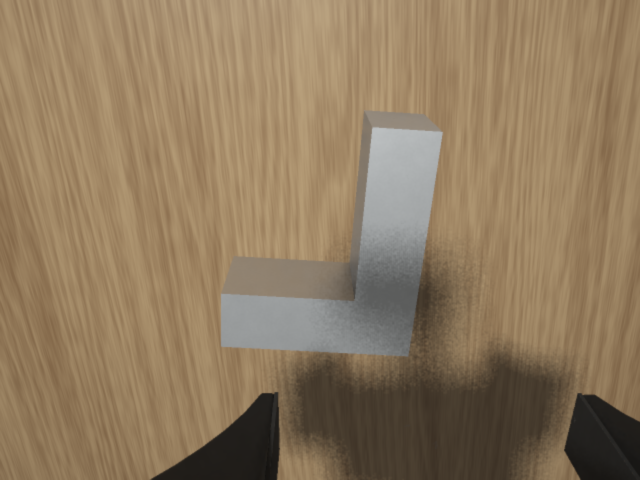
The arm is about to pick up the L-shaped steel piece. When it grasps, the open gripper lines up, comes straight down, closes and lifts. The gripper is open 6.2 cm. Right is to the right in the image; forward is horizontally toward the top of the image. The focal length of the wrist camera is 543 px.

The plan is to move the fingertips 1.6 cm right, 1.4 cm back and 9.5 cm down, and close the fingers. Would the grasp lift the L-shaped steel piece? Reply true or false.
false

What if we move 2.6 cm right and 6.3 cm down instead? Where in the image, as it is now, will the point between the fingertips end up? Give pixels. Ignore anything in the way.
(471, 284)

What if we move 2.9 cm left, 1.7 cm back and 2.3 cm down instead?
(295, 414)

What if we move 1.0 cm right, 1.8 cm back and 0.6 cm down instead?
(458, 462)
